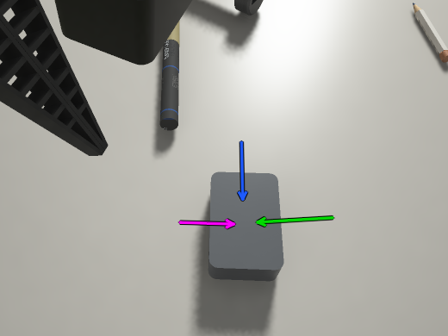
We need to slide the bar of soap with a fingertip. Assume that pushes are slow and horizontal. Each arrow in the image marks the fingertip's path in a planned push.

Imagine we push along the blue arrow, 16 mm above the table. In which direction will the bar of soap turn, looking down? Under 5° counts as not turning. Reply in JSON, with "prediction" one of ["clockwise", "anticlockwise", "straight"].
{"prediction": "straight"}
